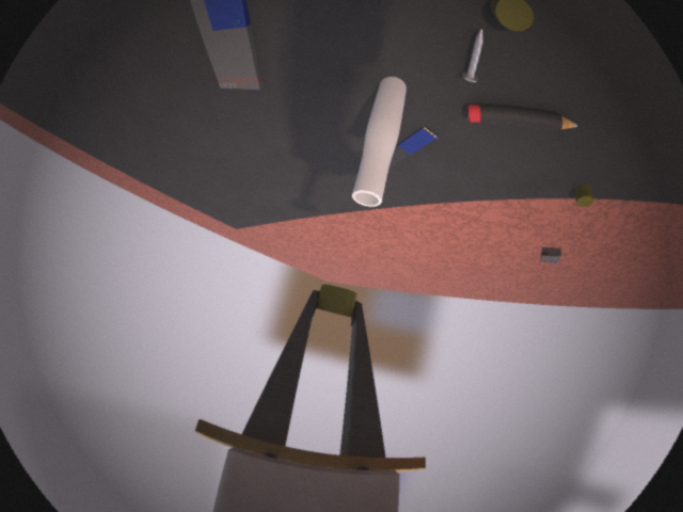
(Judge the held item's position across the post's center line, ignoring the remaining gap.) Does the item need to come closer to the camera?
Yes.

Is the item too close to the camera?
No.

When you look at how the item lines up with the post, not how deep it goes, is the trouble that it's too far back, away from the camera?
Yes

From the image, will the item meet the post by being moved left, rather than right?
No
